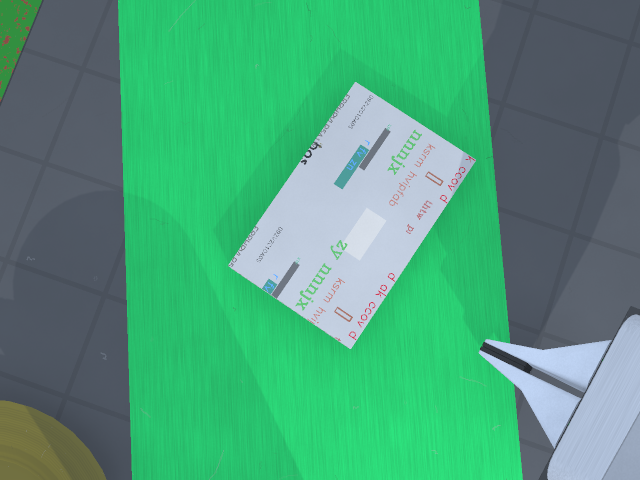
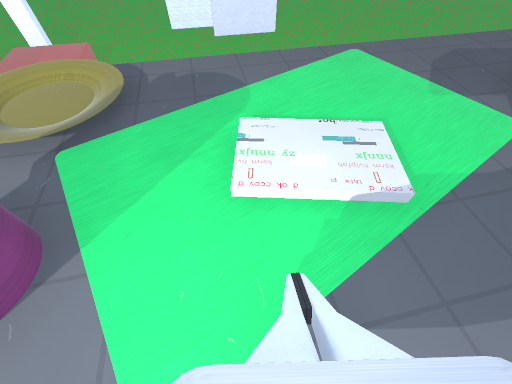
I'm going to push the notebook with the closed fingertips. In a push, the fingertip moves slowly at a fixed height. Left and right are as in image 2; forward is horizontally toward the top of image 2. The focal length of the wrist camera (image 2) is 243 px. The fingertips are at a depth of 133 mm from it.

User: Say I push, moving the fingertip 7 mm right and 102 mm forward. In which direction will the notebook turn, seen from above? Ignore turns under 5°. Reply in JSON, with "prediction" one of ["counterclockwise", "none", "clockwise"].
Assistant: {"prediction": "clockwise"}

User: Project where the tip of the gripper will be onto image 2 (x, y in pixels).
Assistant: (290, 152)

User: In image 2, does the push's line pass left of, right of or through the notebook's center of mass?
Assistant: Left of it

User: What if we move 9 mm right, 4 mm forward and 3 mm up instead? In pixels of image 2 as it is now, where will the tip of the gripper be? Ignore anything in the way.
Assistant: (311, 271)

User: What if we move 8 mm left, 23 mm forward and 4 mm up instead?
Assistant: (278, 238)
